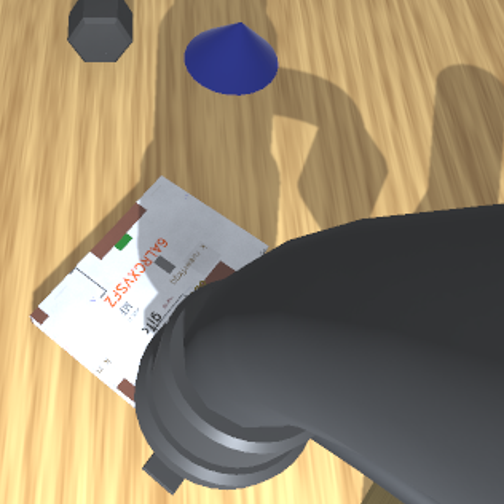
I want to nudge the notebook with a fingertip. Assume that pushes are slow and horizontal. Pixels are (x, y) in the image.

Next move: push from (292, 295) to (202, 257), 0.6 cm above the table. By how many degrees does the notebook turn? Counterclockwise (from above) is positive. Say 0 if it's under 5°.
17
